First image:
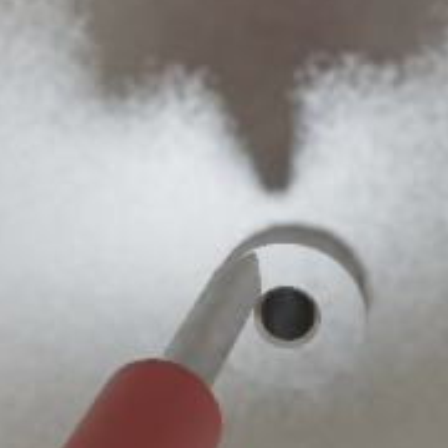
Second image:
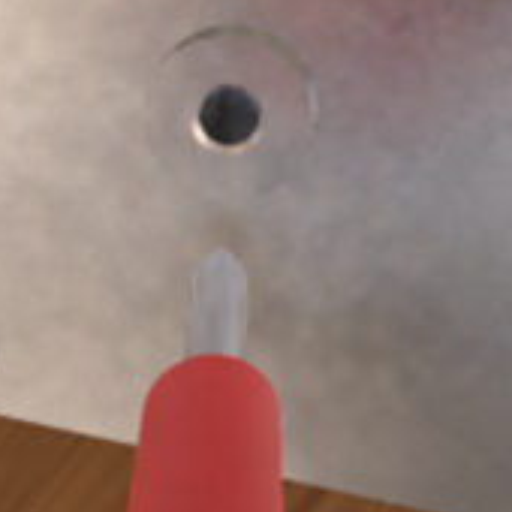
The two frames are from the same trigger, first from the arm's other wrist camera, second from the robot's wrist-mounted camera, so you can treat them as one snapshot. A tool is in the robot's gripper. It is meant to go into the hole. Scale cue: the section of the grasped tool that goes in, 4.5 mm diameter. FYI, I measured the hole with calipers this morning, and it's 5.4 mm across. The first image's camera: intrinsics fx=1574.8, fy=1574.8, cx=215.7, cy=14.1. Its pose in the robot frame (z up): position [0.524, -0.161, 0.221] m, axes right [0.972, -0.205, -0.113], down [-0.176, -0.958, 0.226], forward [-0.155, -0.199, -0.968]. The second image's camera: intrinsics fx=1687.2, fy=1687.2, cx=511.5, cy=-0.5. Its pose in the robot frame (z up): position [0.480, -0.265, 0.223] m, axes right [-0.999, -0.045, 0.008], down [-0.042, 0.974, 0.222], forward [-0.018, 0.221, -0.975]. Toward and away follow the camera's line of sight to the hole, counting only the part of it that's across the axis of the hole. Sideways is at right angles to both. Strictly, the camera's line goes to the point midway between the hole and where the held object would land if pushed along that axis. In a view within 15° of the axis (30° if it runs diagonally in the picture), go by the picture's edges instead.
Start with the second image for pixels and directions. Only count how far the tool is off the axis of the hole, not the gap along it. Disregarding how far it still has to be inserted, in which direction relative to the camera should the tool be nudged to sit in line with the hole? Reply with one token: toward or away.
toward

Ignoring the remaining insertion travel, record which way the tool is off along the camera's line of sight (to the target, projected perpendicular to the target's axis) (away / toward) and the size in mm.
Away, 8.4 mm

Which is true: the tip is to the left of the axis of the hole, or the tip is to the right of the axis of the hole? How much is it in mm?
right, 4.4 mm

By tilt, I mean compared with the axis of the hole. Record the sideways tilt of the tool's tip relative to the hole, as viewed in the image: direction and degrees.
Left, 7°

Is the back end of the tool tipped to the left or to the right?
right
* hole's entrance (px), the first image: (286, 317)
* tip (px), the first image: (253, 254)
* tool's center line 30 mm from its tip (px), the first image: (162, 413)
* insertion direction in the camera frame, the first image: [0.11, -0.23, 0.97]
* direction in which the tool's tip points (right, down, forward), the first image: [0.25, -0.24, 0.94]
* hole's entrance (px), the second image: (227, 119)
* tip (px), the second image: (221, 249)
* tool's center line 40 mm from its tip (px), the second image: (207, 487)
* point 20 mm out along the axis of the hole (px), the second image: (187, 194)
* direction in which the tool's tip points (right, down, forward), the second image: [-0.14, -0.23, 0.96]
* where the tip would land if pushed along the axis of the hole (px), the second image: (234, 220)
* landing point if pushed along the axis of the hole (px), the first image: (260, 227)
